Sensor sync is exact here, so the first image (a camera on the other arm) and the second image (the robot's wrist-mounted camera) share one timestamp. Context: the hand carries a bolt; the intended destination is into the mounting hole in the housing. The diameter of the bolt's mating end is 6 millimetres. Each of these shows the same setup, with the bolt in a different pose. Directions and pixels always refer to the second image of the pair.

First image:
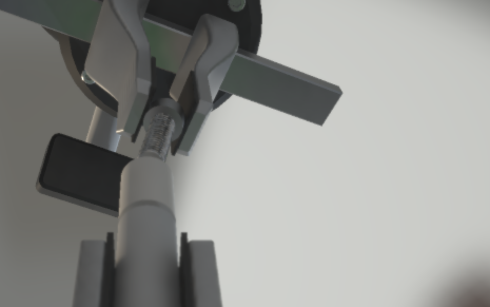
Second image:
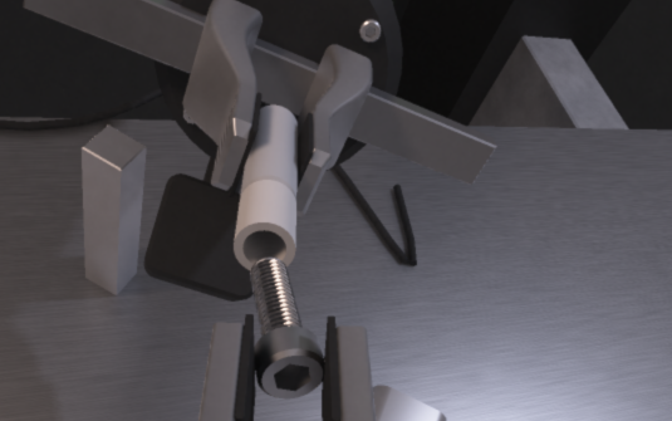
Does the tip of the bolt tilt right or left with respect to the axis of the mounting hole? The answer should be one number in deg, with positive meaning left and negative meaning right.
10

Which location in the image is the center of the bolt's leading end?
(268, 271)

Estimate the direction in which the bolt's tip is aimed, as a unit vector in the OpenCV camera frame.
[-0.18, -0.69, 0.70]

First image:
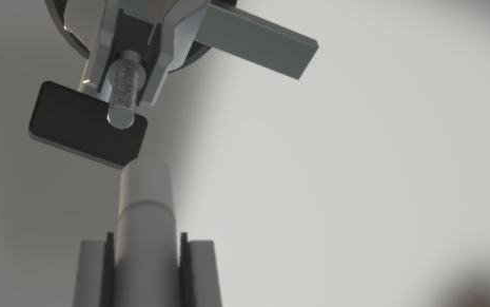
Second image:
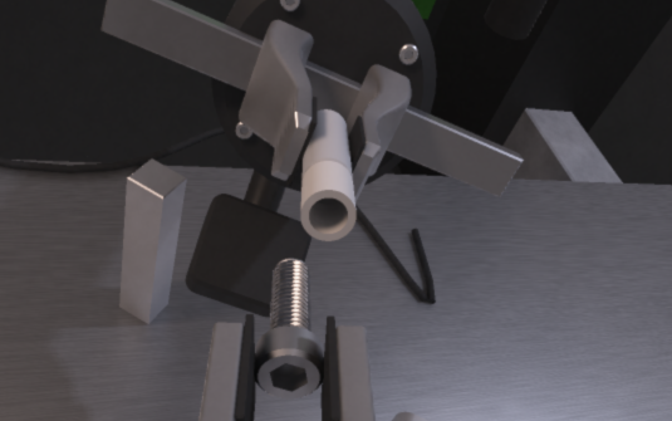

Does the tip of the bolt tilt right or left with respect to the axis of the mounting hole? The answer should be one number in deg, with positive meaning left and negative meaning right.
1

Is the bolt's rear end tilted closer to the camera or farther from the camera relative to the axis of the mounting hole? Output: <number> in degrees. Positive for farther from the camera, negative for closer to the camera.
5

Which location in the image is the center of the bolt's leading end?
(291, 273)

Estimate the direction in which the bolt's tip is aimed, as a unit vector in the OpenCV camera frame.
[0.00, -0.68, 0.73]

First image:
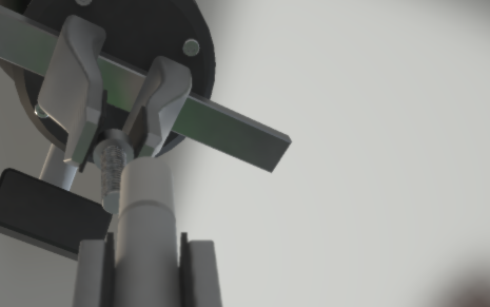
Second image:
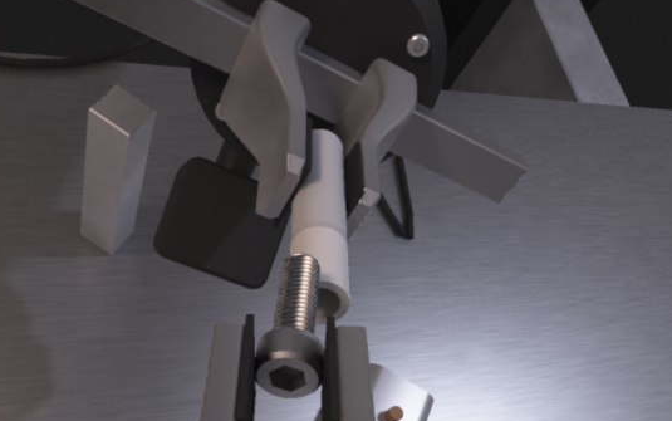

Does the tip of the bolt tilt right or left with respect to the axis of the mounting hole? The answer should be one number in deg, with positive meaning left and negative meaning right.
-4

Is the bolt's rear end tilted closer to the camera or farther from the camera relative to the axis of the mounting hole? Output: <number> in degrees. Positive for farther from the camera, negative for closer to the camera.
-3

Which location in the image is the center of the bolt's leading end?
(301, 267)

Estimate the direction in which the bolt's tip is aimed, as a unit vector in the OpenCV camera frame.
[0.07, -0.72, 0.69]

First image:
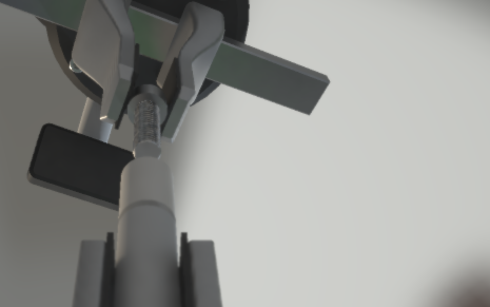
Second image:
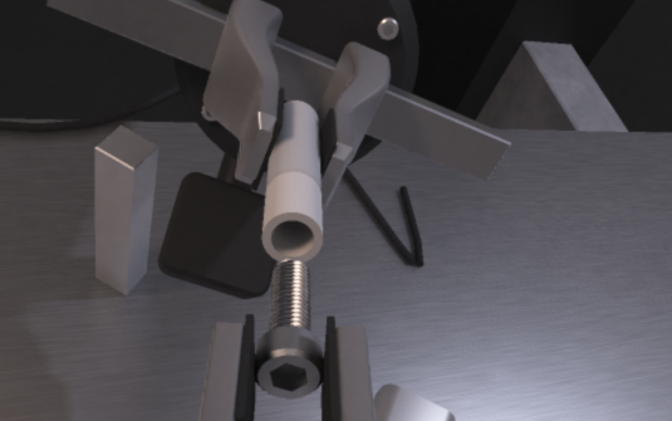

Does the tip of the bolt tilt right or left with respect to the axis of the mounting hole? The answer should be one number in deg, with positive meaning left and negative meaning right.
0

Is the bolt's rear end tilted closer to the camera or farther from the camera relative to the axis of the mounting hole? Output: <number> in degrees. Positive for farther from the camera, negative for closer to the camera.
0

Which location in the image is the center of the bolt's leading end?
(291, 273)

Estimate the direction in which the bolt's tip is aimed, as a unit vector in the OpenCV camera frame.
[0.00, -0.68, 0.73]
